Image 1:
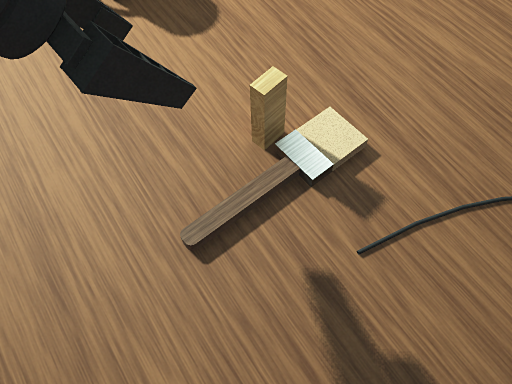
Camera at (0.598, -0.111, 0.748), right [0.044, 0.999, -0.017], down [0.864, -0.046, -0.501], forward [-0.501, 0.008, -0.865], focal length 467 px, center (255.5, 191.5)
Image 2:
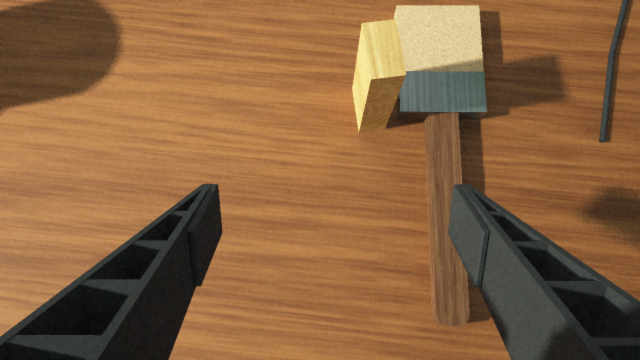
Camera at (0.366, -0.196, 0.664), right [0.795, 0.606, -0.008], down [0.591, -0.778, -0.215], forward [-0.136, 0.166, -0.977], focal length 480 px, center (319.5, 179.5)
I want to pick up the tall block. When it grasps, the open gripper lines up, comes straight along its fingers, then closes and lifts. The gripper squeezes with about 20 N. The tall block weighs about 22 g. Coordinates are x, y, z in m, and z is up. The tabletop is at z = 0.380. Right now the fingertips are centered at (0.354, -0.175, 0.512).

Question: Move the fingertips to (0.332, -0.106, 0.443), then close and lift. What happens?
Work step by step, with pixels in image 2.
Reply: Open fingertips: (305, 93) and (454, 93)
Their height above the table: 0.063 m
Way in: clear.
The fingers overlap it by 0.011 m from their tips.
Width at the pads: 0.016 m
Once gripped, the pads press on it head-on.
Weight: about 22 g
Center of mass: (375, 83)
The pads can hold that.
Answer: It's held firmly, and lifts cleanly.
